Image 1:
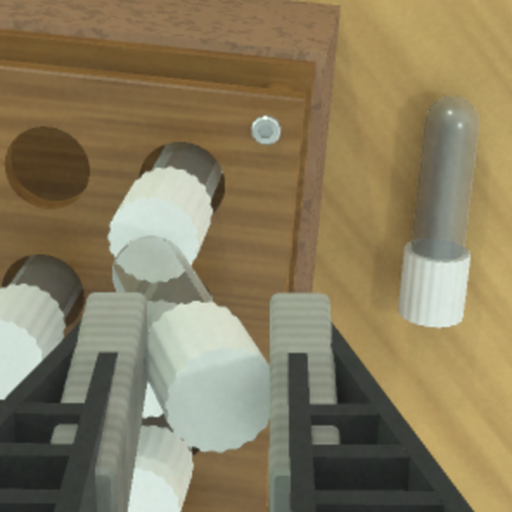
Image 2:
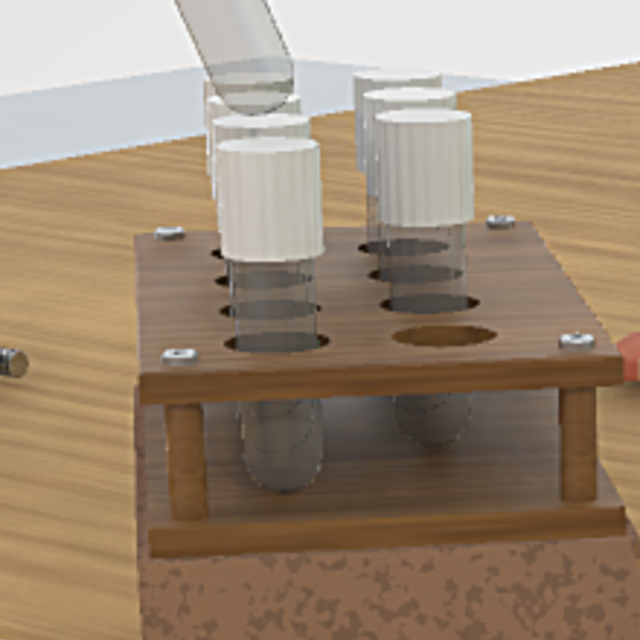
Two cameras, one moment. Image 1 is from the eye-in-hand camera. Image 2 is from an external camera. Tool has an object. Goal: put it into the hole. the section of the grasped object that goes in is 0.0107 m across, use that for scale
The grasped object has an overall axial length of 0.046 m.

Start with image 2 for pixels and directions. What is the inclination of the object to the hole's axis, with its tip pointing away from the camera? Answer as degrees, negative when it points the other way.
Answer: 4
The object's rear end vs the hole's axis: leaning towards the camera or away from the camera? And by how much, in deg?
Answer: Towards, 4 deg
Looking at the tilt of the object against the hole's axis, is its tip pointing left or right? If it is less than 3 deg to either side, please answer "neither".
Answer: Right
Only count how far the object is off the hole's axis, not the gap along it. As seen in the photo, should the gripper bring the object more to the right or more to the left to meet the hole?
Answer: It should bring it more to the right.
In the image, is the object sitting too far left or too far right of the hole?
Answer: Left
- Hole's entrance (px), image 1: x=47, y=168
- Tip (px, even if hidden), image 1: x=143, y=260
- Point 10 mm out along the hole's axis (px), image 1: x=31, y=188
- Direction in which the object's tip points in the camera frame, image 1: [-0.28, -0.30, 0.91]
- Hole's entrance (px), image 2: x=444, y=335
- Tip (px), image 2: x=270, y=111
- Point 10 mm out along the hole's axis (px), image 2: x=441, y=260
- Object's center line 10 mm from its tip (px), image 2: x=237, y=39
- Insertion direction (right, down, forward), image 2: [0.01, 0.93, 0.36]
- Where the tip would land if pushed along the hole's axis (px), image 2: x=281, y=339
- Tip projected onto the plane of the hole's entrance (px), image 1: x=177, y=192
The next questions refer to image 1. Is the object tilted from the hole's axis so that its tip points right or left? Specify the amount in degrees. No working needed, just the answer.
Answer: Left, 22 deg
